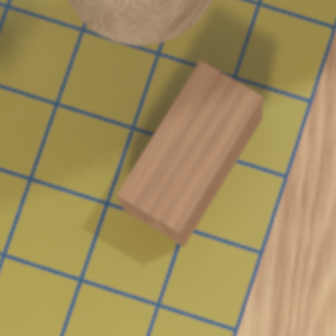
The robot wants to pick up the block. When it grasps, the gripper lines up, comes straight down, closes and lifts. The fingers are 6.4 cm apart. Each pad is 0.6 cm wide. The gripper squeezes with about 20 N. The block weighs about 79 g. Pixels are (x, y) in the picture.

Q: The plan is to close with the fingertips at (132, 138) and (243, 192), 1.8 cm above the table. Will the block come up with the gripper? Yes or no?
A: Yes
